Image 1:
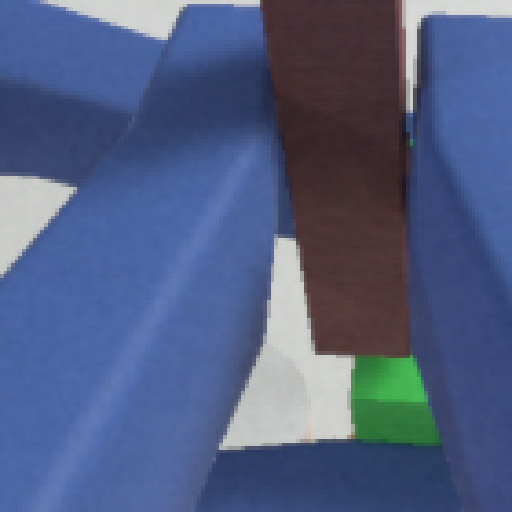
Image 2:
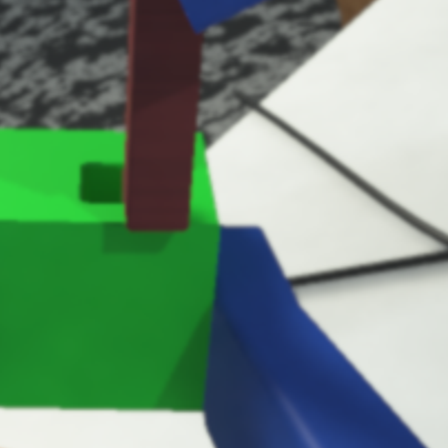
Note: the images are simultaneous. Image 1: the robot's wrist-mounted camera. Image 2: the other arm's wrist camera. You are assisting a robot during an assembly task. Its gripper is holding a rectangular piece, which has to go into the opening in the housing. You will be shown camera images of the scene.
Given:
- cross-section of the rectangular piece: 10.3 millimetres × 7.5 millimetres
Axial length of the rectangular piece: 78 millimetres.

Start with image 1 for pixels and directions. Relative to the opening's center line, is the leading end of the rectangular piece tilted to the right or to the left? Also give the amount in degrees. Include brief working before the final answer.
Leading end at [364, 326]
50 mm back along its center line: [340, 62]
If it were straight, that would be at [340, 62]
The difference has a component of 0.0 px to the right
At about 12.34 px/mm, that's 0.0 / 12.34 = 0.0 mm
Its back end leans asin(0.0 / 50) = 0° that way
Final answer: 0°
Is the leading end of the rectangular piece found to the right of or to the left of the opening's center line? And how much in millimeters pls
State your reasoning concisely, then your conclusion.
Leading end at [364, 326], opening at [460, 294]
Gap along the axis ≈ 0.9 mm
Pushed straight in, it lands at [364, 329]
Its miss has a component of 97.4 px to the left
Scale that way ≈ 9.41 px/mm
Offset = 97.4 / 9.41 = 10.4 mm
Final answer: 10.4 mm left
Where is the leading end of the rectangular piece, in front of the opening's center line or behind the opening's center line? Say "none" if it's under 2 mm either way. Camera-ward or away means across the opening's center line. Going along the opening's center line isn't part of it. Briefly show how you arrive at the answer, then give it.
Image 1: leading end at [364, 326], opening at [460, 294]
Image 2: leading end at [154, 213], opening at [114, 182]
Let g be the gap along the axis, d the offset away from image 1's camera, and s the offset to the right in image 1
s ≈ -10.3 mm
In image 1 it looks -3.6 mm out along the axis: 0.44 g + 0.9 d + 0.06 s = -3.6
In image 2 it looks -3.6 mm out along the axis: 0.89 g - 0.06 d + 0.44 s = -3.6
Solving: g = 0.8 mm, d = -3.7 mm
Final answer: In front
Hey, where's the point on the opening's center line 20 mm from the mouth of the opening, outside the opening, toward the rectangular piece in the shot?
[462, 202]
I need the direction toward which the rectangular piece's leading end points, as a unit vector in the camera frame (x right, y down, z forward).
[0.02, 0.53, 0.85]
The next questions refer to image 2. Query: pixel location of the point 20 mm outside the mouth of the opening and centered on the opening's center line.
[119, 32]
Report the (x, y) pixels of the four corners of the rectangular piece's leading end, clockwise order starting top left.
[127, 196], [177, 197], [183, 232], [130, 231]
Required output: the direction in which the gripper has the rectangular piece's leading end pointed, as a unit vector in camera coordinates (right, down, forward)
[-0.02, 0.84, 0.54]
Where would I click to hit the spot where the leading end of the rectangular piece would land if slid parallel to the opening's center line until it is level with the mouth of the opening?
[154, 219]
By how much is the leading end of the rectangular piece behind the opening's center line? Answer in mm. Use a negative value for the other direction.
-9.7
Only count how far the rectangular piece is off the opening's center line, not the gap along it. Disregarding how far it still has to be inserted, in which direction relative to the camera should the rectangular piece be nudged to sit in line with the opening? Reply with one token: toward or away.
away
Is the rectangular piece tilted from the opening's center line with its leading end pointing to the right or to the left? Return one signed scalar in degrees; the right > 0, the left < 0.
0
